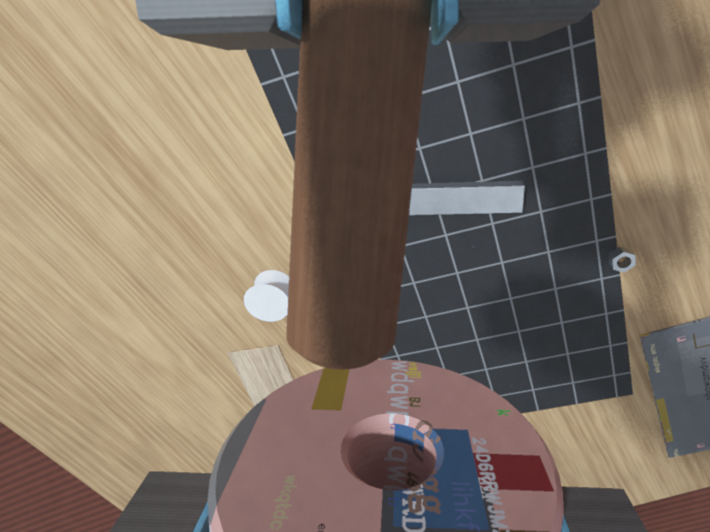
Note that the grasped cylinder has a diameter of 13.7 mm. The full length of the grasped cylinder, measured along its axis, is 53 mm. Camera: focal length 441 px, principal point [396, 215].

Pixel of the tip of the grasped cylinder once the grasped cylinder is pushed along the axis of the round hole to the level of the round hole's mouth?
[339, 522]
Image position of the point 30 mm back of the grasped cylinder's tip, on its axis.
[359, 105]
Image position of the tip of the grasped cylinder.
[340, 346]
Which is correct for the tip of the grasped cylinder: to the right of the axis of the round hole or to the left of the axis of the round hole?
left
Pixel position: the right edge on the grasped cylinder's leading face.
[381, 349]
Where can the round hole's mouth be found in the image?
[392, 447]
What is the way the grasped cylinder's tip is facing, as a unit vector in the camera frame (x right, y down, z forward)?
[-0.10, 0.97, 0.22]
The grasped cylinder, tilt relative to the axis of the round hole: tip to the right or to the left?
left
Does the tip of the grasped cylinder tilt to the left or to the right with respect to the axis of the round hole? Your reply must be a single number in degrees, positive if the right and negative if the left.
-4
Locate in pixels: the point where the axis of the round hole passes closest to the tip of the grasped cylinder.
[398, 300]
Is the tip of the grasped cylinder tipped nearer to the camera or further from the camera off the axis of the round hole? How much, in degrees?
0°
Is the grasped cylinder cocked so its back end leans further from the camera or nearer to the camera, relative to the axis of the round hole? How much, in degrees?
0°
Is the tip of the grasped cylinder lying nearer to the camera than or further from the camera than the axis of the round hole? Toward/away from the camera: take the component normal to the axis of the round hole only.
nearer
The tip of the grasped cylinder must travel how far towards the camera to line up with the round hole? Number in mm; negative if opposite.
-15
